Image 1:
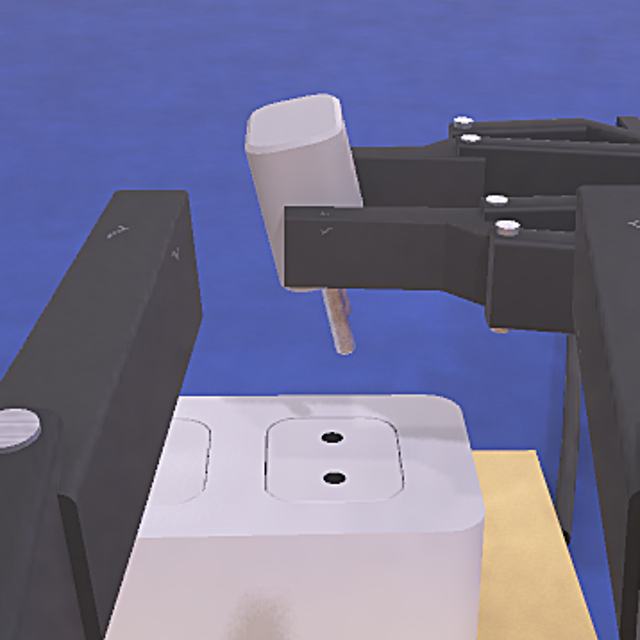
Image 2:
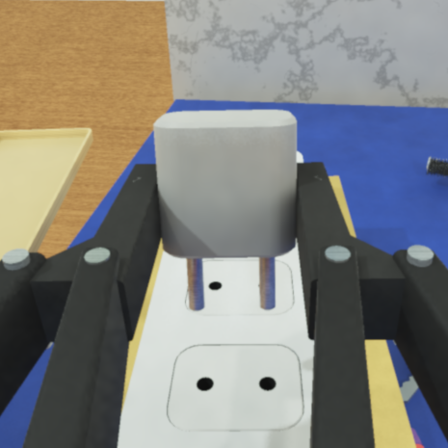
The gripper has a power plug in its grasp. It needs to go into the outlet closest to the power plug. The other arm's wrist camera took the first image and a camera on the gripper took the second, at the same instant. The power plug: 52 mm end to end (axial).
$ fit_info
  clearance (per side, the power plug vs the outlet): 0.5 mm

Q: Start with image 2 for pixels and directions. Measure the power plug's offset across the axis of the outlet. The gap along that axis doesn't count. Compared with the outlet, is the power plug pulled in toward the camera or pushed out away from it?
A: Pulled in

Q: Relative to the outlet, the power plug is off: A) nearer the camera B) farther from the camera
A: A

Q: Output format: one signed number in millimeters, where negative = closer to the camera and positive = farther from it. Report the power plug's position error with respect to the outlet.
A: -2

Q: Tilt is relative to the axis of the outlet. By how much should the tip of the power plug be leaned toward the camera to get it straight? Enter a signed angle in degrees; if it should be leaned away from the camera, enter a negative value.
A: -14°

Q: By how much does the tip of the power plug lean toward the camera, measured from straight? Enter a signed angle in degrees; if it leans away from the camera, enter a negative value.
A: 14°
